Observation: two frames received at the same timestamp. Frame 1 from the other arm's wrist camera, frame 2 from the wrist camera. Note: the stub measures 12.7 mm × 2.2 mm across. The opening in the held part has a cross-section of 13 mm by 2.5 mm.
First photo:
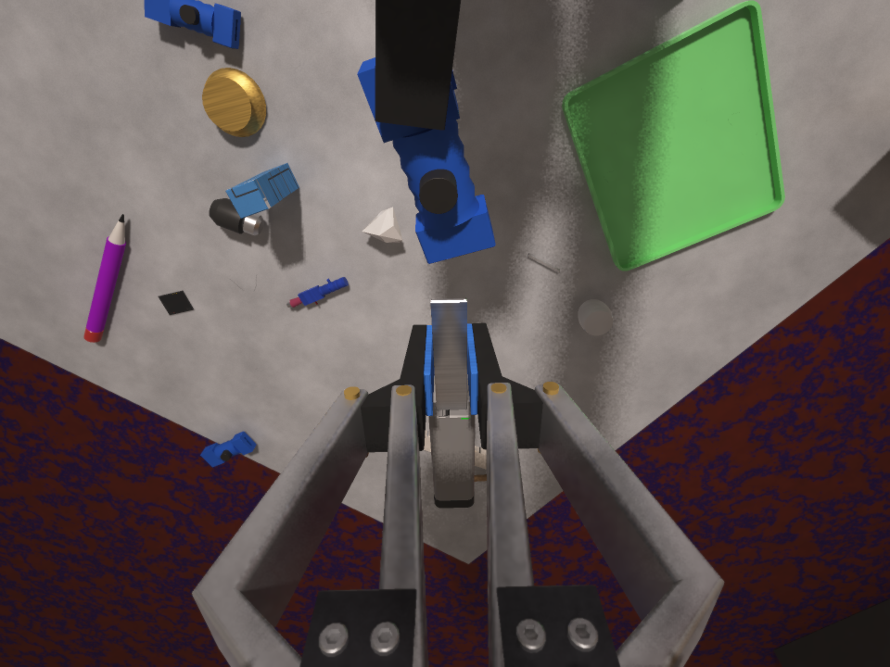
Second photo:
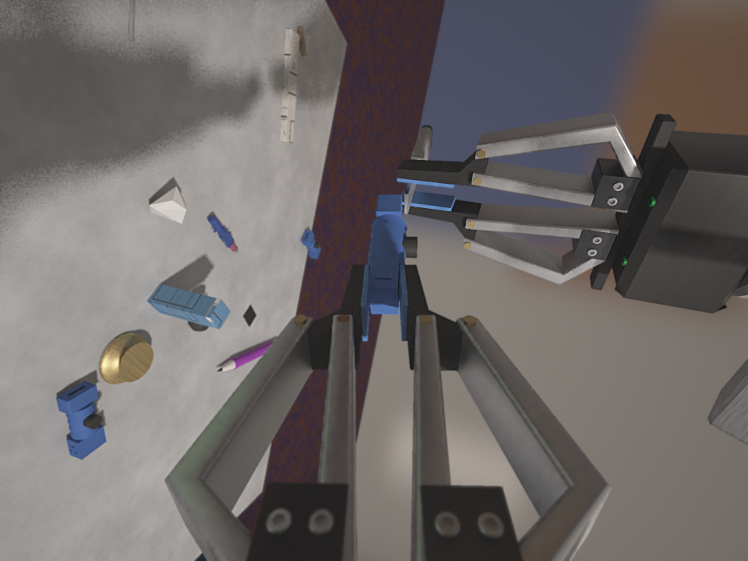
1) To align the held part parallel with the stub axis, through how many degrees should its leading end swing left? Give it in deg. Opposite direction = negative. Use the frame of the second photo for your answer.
-10

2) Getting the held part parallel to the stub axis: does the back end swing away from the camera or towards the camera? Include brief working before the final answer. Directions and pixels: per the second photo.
If it were straight, the held part would be seen about 30° from end-on
It's seen about 43° from end-on
Its back end leans 43 - 30 = 13° away from the camera, so its leading end points towards the camera
Answer: Towards

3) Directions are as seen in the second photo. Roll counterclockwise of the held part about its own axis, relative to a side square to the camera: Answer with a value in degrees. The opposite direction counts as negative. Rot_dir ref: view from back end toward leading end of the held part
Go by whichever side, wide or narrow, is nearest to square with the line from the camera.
5

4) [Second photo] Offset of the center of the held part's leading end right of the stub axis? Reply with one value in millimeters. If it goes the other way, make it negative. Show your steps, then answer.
Leading end at [390, 211], stub at [406, 204]
Gap along the axis ≈ 17.3 mm
Pushed straight on, it lands at [395, 196]
Its miss has a component of 12.2 px left
Scale that way ≈ 1.74 px/mm
Offset = 12.2 / 1.74 = 7.0 mm
Answer: -7.0

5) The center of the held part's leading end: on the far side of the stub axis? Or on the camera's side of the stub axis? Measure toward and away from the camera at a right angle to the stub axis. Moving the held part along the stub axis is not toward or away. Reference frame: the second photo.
Camera's side

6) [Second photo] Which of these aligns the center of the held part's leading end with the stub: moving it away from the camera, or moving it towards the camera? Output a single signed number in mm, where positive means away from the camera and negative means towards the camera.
2.6
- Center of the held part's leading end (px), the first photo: [460, 245]
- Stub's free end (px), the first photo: [448, 299]
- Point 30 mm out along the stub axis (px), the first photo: [446, 216]
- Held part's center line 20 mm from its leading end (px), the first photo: [443, 191]
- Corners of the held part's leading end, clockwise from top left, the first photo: [427, 244], [492, 227], [496, 246], [427, 265]
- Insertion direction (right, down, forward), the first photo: [0.03, 0.80, 0.59]
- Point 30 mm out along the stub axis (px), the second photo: [397, 231]
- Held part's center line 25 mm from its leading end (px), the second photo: [387, 245]
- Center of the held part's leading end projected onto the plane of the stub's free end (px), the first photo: [460, 290]

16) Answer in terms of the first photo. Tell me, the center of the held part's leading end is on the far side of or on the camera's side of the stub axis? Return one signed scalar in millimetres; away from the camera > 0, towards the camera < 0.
6.1

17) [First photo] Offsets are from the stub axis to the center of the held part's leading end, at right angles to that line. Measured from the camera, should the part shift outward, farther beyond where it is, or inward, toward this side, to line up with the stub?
Inward
